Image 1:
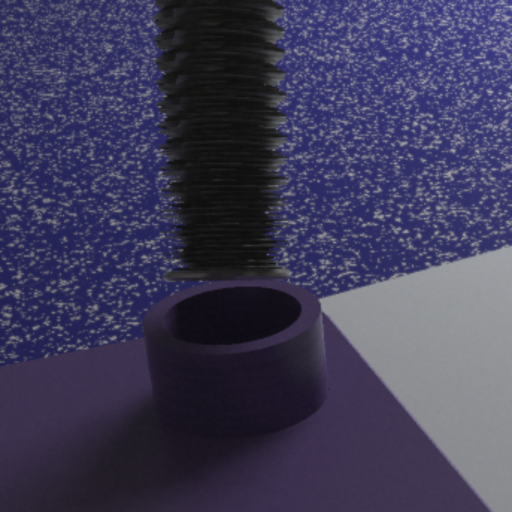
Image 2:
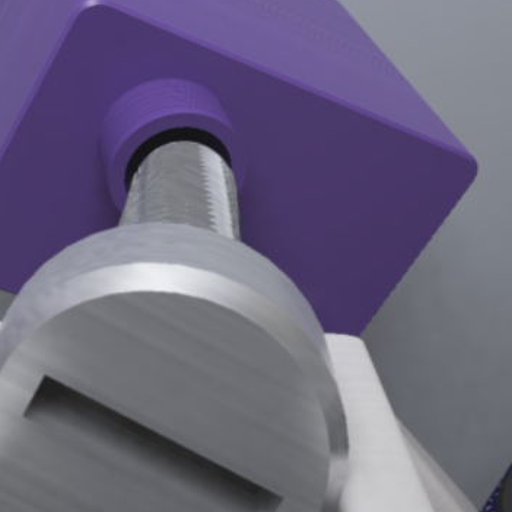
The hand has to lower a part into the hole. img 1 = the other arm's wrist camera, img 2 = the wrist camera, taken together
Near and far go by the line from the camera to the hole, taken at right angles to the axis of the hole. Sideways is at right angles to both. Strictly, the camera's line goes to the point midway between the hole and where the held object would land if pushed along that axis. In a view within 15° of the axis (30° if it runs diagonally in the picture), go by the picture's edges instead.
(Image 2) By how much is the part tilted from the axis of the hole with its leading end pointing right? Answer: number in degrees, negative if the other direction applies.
7
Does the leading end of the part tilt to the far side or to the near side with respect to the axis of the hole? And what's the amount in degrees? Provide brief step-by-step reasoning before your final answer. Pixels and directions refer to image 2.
Leading end at [184, 190]
50 mm back along its center line: [170, 302]
If it were straight, that would be at [280, 425]
The difference has a component of 127.3 px to the near side
At about 6.65 px/mm, that's 127.3 / 6.65 = 19.1 mm
Its rear end leans asin(19.1 / 50) = 22° that way, so its leading end points to the far side
=> 22 deg to the far side
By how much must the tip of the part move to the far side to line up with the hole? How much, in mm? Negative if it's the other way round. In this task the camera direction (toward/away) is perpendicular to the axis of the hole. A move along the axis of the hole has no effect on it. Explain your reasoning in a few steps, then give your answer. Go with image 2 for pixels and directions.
Image 2: leading end at [184, 190], hole at [178, 174]
Image 1: leading end at [228, 280], hole at [232, 314]
Let g be the gap along the axis, d the offset away from image 2's camera, and s the offset to the right in image 2
s ≈ -0.1 mm
In image 2 it looks 2.5 mm out along the axis: 0.56 g + 0.83 d = 2.5
In image 1 it looks 4.2 mm out along the axis: 0.91 g - 0.36 d - 0.21 s = 4.2
Solving: g = 4.6 mm, d = -0.1 mm
=> 0.1
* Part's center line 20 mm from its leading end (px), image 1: [222, 115]
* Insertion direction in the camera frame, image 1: [0.03, 0.89, 0.45]
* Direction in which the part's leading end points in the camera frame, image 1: [0.02, 1.00, 0.06]
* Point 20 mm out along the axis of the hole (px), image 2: [208, 249]
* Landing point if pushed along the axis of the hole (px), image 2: [177, 174]
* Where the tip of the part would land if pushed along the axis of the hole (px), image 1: [232, 314]
